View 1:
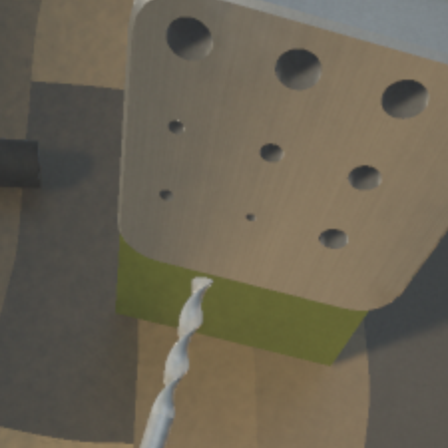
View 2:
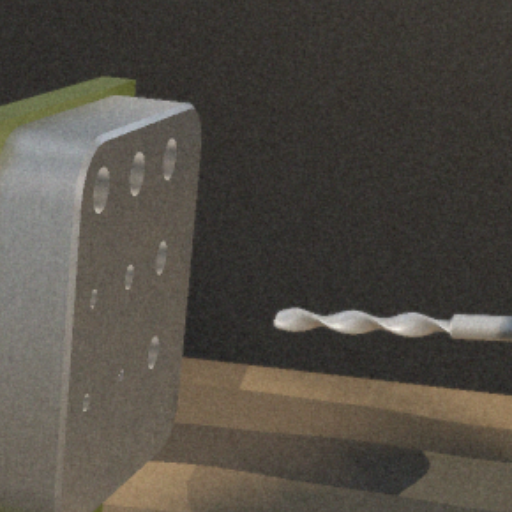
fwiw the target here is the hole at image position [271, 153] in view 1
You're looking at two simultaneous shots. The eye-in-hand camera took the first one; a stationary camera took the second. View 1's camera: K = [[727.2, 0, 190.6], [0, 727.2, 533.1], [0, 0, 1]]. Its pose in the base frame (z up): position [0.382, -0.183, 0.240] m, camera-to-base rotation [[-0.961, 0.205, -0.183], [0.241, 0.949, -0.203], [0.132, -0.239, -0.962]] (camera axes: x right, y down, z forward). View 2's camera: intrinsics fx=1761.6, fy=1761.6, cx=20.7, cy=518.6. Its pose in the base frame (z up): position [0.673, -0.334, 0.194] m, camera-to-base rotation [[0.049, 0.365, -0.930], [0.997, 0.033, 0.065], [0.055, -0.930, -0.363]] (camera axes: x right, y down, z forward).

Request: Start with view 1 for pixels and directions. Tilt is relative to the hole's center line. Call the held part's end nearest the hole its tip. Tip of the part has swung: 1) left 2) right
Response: 2

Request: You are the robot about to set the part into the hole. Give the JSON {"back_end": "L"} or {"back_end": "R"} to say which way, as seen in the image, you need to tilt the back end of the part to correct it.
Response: {"back_end": "R"}

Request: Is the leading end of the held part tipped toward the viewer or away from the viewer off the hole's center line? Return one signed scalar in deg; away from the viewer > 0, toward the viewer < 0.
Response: +7.2

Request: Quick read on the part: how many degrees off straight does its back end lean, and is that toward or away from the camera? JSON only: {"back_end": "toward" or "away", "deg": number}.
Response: {"back_end": "toward", "deg": 7.2}

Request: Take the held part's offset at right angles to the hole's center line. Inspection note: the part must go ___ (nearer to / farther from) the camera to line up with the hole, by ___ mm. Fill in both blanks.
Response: Nearer to, 1.3 mm

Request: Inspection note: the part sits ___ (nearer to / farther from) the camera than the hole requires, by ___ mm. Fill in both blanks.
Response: Farther from, 1.3 mm

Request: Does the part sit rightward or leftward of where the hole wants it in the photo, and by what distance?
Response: Leftward, 8.8 mm

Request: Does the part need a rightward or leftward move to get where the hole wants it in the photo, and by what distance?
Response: Rightward, 8.8 mm
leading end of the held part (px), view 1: (202, 281)
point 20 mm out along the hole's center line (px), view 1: (256, 230)
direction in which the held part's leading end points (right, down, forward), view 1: [0.23, -0.89, 0.38]
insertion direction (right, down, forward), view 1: [0.19, -0.95, 0.26]
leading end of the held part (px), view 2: (277, 319)
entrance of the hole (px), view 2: (129, 277)
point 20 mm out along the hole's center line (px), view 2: (222, 290)
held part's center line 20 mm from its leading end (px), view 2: (378, 323)
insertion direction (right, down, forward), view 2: [-0.92, -0.19, 0.34]
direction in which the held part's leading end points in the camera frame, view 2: [-0.90, -0.09, 0.43]
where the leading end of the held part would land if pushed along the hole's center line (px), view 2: (114, 294)
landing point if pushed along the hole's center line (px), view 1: (231, 148)

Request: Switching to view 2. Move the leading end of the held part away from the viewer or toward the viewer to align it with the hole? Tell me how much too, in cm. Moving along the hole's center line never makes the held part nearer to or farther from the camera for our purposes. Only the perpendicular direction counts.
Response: 0.80 cm away

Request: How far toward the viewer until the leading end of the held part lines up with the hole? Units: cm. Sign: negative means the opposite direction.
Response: -0.80
